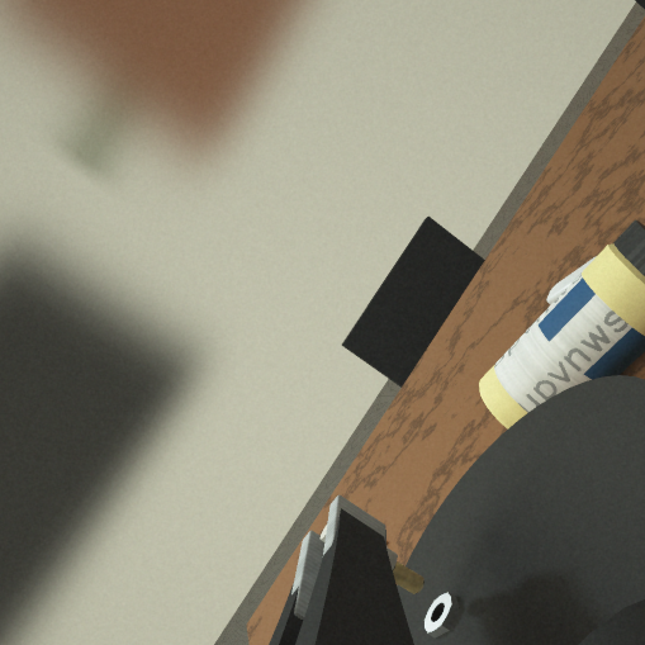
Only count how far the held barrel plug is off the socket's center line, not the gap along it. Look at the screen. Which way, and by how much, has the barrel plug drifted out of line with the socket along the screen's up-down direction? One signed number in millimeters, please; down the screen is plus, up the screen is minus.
-3.4 mm

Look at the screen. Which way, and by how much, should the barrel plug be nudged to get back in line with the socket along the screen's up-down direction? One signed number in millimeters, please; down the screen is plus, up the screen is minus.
+3.4 mm

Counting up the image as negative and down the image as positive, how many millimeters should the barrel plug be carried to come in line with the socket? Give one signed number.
+3.4 mm
